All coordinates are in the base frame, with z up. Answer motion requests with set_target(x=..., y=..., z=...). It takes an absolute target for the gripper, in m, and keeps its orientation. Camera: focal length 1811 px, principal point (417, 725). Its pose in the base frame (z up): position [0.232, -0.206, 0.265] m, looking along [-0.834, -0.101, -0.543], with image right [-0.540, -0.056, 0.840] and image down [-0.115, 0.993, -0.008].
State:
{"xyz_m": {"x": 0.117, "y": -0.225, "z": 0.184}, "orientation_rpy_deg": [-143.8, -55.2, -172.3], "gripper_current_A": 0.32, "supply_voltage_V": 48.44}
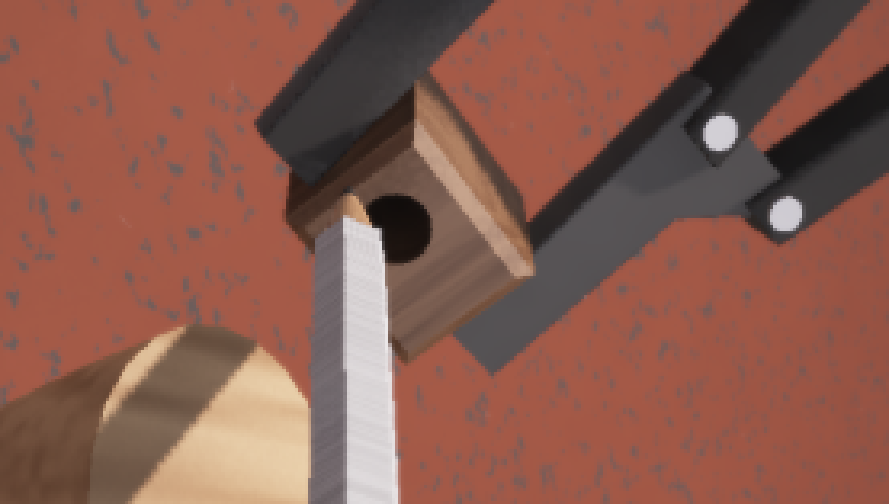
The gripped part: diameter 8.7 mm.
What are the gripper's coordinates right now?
{"x": 0.117, "y": -0.225, "z": 0.184}
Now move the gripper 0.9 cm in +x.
set_target(x=0.126, y=-0.225, z=0.184)
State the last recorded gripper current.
0.32 A
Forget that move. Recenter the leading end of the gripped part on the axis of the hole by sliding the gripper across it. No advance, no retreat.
set_target(x=0.110, y=-0.221, z=0.187)
